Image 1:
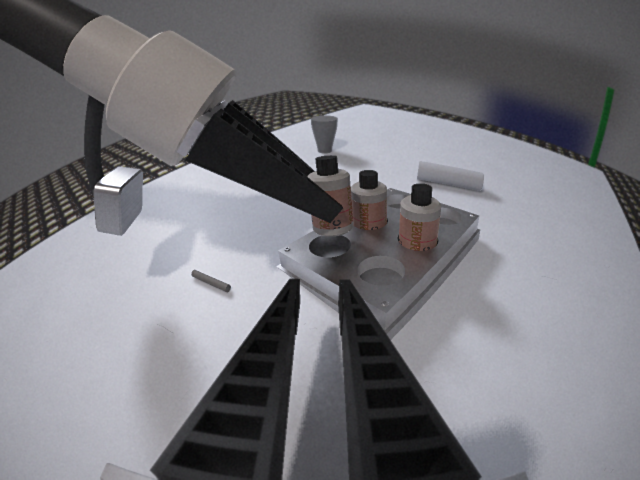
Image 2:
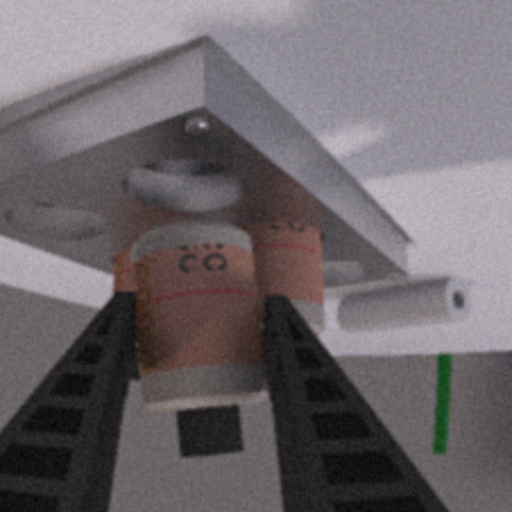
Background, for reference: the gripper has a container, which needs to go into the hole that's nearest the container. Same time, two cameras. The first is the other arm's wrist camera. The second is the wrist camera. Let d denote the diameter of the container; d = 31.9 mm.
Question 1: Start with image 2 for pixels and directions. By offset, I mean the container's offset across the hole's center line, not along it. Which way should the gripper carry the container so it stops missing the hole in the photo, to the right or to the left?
It should carry it to the left.
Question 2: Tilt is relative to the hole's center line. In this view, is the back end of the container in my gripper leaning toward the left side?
No
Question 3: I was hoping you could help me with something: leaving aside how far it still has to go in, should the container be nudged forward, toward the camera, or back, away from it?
forward
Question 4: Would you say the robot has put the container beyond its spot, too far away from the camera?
Yes
